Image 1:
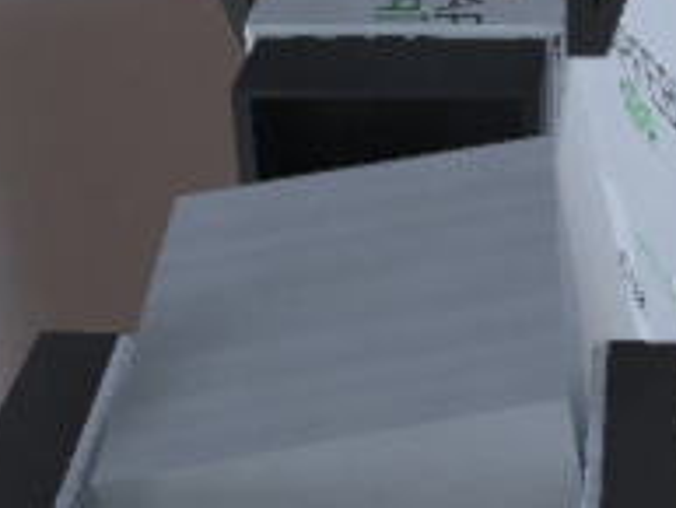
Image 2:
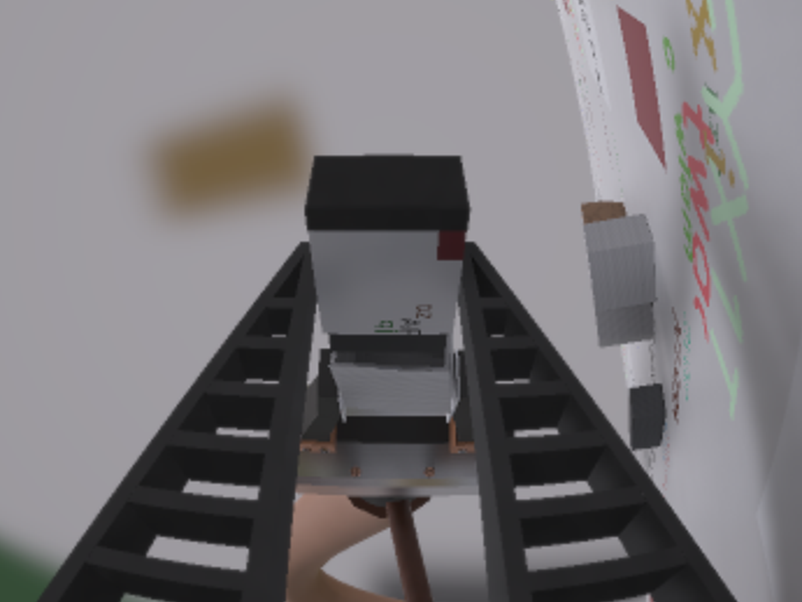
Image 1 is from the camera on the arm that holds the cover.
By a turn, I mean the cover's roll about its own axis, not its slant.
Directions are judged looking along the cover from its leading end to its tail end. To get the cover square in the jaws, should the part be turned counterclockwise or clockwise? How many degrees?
7° counterclockwise

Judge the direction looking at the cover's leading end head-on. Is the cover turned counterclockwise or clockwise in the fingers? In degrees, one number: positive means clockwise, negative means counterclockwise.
+7

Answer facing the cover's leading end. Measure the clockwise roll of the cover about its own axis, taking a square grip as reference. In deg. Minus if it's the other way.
+7

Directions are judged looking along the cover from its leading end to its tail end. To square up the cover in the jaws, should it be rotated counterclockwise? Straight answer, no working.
Yes
